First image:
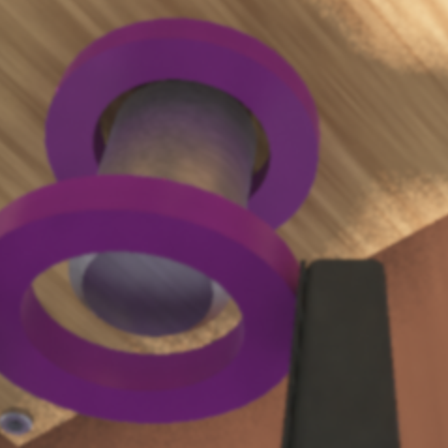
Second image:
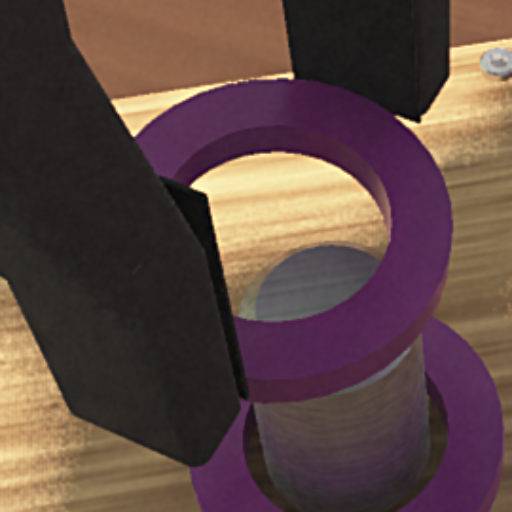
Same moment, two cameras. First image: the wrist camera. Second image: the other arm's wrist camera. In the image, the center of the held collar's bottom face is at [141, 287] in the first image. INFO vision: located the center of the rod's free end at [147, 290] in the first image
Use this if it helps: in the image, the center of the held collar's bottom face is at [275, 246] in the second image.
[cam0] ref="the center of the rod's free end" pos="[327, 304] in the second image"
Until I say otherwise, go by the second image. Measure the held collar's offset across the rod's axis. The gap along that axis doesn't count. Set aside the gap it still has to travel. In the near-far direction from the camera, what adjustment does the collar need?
Move it nearer the camera.
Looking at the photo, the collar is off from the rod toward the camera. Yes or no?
No
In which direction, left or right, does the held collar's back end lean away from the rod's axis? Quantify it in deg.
right, 5°
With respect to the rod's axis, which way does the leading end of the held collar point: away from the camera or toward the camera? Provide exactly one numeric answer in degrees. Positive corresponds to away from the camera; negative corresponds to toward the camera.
4
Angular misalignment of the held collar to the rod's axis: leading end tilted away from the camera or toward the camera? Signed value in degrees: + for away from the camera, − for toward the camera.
4
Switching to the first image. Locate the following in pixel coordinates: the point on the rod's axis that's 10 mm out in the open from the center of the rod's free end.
[131, 357]
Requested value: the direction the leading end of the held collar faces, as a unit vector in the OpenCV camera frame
[0.00, -0.62, 0.79]
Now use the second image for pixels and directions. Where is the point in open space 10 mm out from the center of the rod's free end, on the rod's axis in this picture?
[319, 248]
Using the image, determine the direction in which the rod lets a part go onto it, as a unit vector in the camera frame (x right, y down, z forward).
[0.03, 0.70, 0.72]
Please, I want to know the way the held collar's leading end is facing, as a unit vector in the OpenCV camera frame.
[-0.08, 0.66, 0.75]
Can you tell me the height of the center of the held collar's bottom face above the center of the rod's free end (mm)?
6 mm
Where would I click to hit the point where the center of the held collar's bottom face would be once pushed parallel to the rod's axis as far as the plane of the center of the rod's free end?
[281, 277]
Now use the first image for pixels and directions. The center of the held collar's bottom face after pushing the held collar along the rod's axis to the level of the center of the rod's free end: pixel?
[150, 251]
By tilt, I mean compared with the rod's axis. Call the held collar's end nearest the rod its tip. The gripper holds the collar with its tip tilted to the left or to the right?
The tip is tilted to the left.
